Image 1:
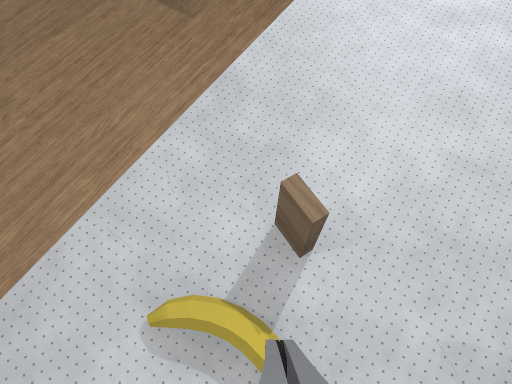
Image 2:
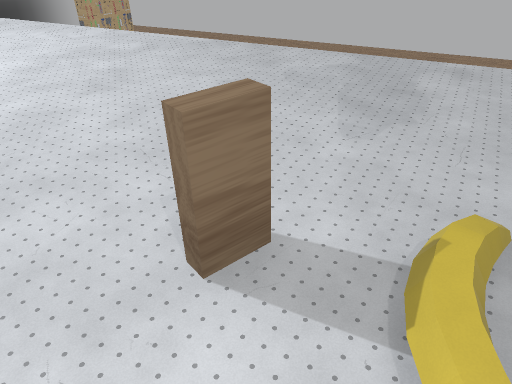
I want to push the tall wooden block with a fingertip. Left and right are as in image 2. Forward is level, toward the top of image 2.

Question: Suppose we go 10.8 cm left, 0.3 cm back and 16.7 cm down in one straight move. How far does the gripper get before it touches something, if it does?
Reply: All the way
